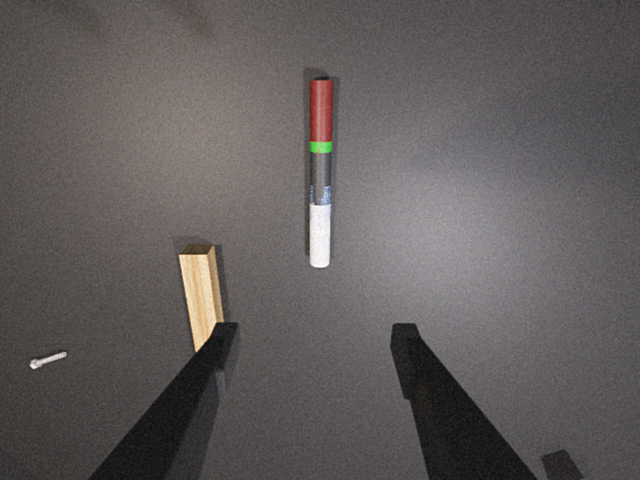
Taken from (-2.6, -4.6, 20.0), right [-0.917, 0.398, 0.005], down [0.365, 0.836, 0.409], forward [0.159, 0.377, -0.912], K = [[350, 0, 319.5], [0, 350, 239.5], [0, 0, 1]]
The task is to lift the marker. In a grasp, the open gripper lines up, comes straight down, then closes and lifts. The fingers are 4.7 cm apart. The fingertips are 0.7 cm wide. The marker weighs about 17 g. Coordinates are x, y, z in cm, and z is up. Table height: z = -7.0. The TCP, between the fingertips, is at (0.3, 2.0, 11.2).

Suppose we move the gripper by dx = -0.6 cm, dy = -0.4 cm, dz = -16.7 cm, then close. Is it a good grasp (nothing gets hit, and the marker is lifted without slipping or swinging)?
No

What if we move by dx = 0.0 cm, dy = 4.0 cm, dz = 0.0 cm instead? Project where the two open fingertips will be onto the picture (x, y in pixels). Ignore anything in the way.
(294, 416) and (426, 417)

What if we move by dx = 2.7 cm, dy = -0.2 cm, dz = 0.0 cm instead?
(163, 356) and (308, 357)

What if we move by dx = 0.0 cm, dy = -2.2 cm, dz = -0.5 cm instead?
(207, 269) and (363, 271)

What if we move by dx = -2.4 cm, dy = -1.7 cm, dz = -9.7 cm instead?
(301, 178) and (388, 179)
